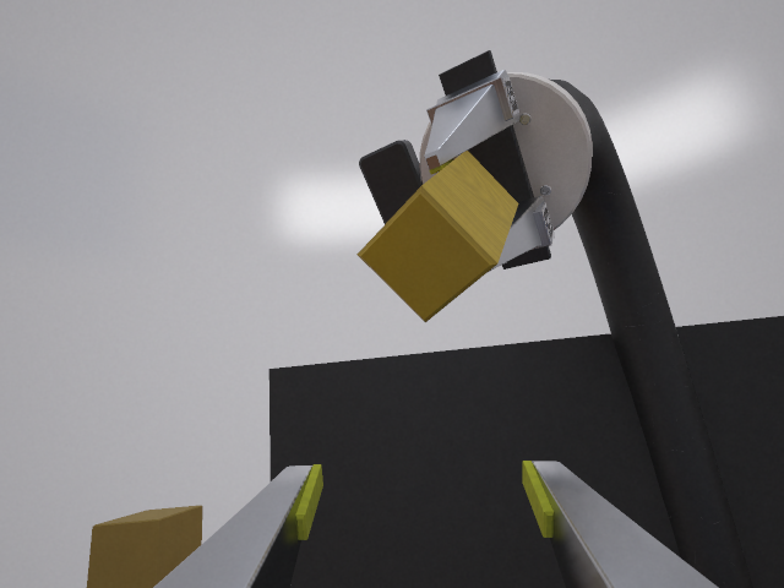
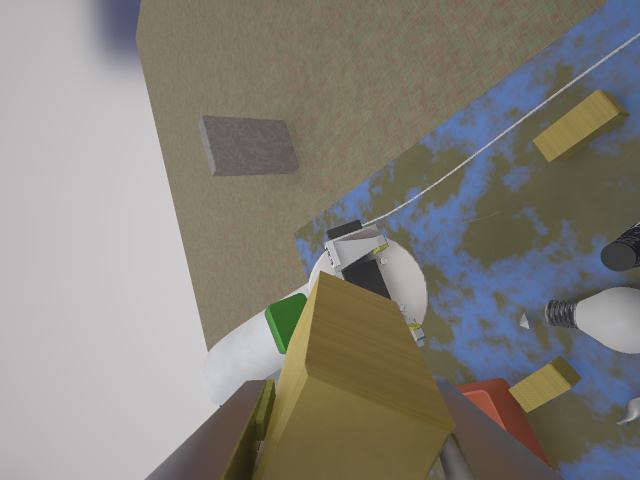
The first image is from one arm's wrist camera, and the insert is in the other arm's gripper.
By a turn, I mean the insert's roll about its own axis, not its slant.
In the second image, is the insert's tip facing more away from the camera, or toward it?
Away
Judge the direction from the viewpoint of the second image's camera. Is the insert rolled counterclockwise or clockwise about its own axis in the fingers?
Clockwise
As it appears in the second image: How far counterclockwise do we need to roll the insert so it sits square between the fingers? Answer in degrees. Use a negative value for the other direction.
25
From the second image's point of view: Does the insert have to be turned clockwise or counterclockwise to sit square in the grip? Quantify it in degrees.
Counterclockwise, 25°
